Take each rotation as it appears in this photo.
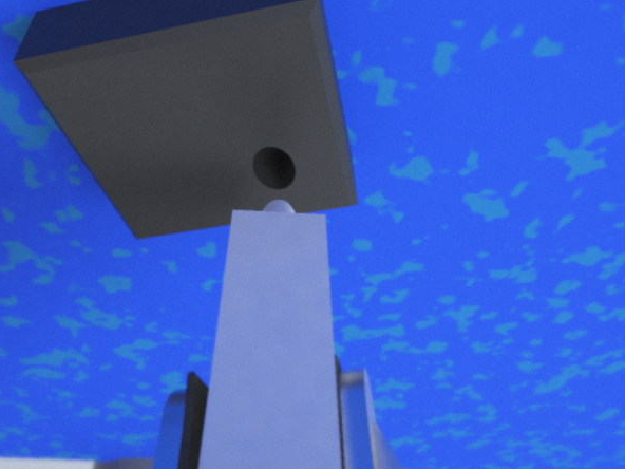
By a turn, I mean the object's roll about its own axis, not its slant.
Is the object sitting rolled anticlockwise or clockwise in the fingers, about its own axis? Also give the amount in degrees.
16° clockwise
